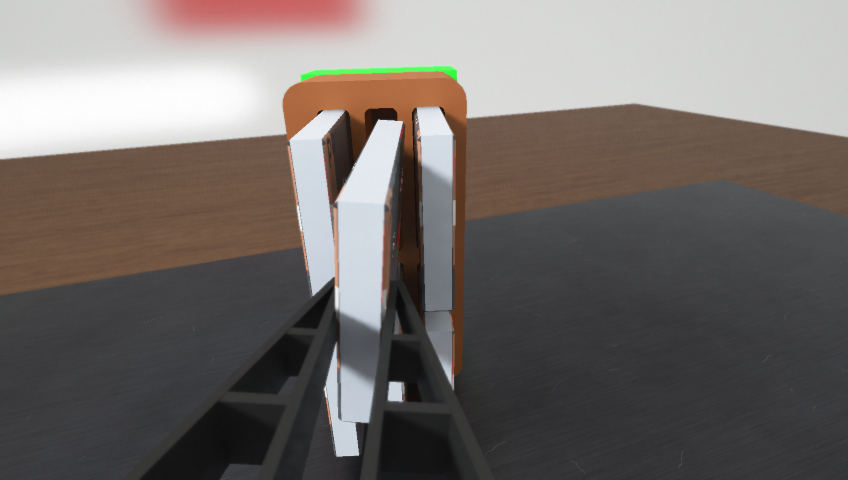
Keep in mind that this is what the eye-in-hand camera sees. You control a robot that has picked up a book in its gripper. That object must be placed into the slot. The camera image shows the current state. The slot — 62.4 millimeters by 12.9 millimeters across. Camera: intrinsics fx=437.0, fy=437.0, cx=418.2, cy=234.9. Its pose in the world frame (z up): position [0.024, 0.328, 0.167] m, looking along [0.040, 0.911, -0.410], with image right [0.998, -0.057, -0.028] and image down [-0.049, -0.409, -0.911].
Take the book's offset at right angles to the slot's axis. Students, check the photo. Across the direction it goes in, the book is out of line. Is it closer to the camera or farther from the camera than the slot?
Farther
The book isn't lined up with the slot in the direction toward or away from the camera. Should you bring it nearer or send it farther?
Nearer
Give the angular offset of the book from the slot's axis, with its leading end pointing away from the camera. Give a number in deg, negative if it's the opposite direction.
-1.4
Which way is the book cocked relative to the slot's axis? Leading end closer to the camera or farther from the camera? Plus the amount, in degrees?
closer, 1.4°
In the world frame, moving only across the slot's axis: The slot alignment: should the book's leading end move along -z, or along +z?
+z
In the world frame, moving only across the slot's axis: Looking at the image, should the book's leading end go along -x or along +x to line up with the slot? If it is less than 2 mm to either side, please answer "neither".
neither
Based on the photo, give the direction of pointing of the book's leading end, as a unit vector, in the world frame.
[0.07, 1.00, 0.02]
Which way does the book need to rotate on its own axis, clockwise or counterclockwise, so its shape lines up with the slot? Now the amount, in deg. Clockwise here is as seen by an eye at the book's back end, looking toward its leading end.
counterclockwise, 5.2°
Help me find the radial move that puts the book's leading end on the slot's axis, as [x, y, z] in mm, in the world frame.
[-1.4, 0.0, 1.9]
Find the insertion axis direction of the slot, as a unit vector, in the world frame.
[0.03, 1.00, 0.00]
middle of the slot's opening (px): (385,184)
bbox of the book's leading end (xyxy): [374, 120, 403, 263]
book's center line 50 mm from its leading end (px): (375,256)
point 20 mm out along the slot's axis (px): (382,200)
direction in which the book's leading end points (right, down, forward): [0.01, -0.43, 0.90]
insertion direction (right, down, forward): [-0.03, -0.41, 0.91]
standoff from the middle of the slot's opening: 11 mm
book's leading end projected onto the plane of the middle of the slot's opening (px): (388,189)
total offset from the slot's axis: 2 mm
